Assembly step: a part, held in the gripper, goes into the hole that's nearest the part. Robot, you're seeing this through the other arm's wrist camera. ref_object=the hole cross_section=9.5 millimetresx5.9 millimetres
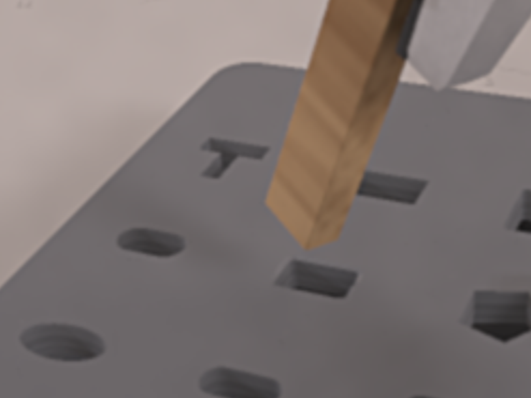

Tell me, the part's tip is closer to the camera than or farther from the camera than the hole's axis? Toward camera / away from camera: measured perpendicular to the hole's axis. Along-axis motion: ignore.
Closer
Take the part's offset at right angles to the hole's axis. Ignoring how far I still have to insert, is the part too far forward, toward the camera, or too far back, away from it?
It's too far forward.
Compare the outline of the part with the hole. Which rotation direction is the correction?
Counterclockwise
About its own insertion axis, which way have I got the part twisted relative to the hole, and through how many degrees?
Clockwise, through 30 degrees.
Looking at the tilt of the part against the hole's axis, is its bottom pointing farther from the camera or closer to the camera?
Farther
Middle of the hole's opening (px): x=316, y=275
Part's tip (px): x=301, y=220
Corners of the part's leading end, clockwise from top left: x=264, y=201, x=297, y=191, x=339, y=239, x=305, y=250
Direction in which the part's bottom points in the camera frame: [-0.21, 0.66, 0.72]
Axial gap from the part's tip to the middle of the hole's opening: 10.1 mm
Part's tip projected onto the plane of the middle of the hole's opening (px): x=306, y=290
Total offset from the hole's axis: 3.1 mm
